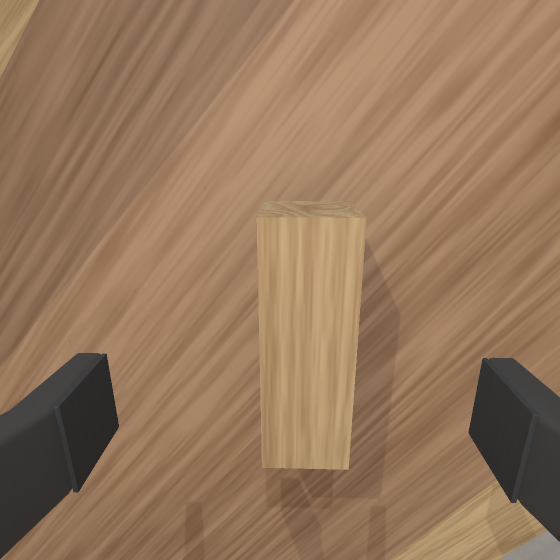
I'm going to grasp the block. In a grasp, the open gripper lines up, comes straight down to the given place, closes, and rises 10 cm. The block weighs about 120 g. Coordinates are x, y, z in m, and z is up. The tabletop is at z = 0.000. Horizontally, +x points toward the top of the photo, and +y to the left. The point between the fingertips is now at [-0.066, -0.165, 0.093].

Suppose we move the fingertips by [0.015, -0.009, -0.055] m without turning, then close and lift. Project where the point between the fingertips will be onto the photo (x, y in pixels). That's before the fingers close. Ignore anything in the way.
[315, 275]

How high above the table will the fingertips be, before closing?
0.038 m

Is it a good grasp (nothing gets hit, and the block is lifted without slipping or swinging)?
Yes

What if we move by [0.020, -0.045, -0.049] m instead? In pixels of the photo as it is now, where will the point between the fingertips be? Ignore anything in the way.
[417, 269]

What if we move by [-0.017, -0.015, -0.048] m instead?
[328, 358]

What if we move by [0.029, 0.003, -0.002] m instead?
[280, 289]

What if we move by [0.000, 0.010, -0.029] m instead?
[262, 341]

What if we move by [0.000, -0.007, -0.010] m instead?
[314, 373]
